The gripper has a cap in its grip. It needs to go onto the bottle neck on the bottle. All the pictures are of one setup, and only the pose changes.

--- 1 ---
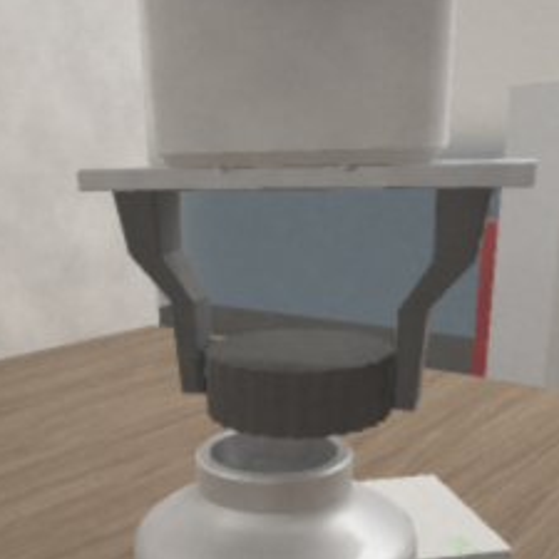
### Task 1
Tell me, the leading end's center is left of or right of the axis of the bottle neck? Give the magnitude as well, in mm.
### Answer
7.9 mm right
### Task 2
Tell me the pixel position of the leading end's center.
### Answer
[298, 408]

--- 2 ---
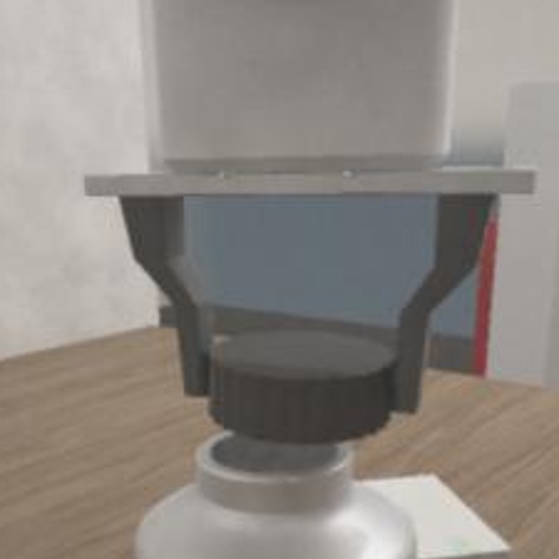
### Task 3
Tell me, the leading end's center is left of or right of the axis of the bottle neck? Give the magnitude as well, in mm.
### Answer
8.2 mm right
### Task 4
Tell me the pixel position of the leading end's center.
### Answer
[299, 411]

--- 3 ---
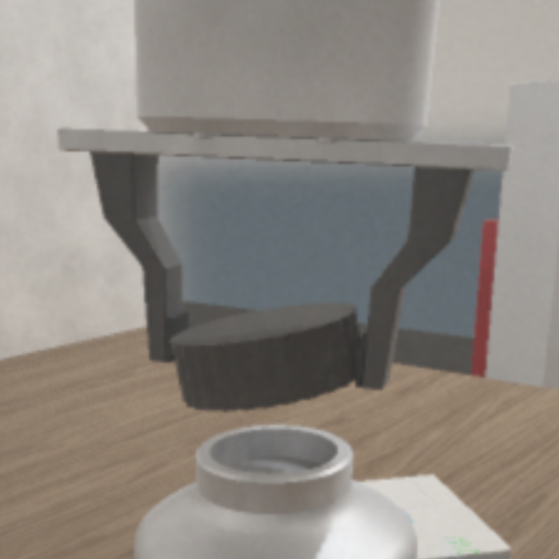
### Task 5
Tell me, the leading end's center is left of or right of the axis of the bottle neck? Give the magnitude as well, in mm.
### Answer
0.1 mm right
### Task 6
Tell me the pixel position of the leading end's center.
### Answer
[273, 383]

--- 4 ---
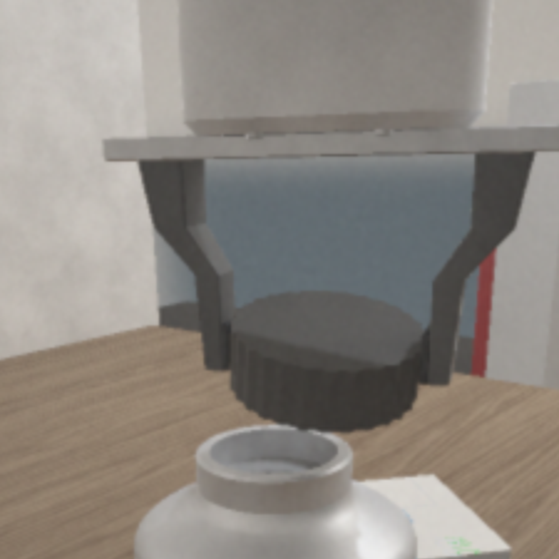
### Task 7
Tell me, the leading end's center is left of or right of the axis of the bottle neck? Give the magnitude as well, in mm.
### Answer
15.2 mm right
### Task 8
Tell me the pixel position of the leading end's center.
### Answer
[322, 384]

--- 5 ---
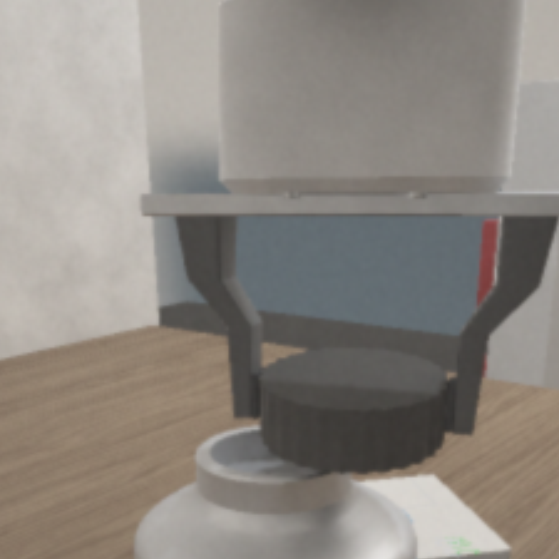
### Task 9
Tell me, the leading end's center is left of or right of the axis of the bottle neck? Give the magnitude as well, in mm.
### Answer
24.2 mm right
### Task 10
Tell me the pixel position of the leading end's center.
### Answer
[351, 433]

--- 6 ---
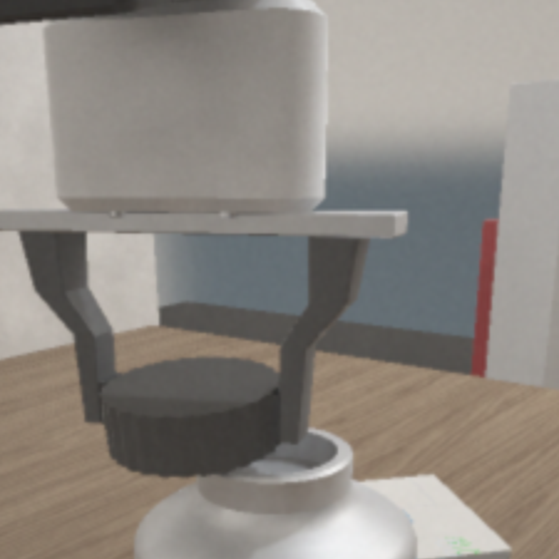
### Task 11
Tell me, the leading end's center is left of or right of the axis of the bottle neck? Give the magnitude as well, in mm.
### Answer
24.4 mm left
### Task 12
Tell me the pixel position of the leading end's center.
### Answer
[196, 439]

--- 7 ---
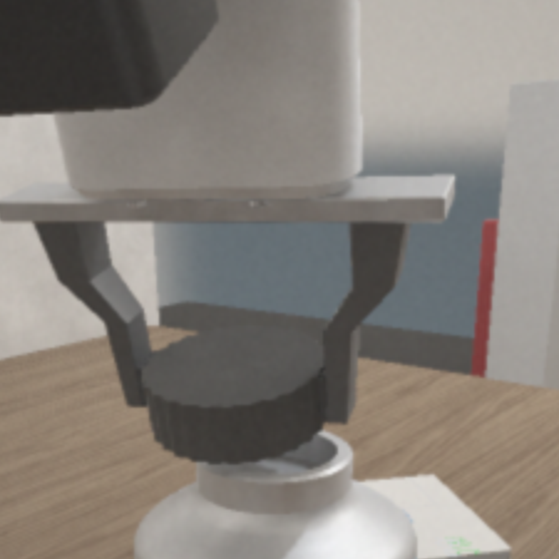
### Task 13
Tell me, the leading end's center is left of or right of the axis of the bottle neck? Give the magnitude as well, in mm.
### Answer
10.3 mm left
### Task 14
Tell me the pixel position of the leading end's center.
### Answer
[240, 416]

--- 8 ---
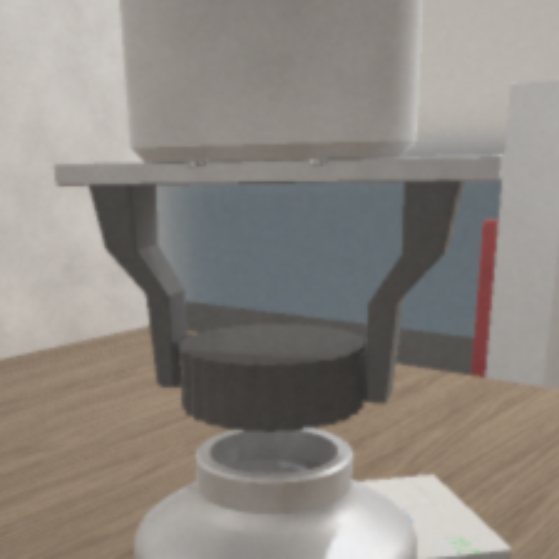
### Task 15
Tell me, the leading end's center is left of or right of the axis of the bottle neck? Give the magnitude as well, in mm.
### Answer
0.0 mm
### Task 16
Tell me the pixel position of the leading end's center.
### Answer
[273, 402]
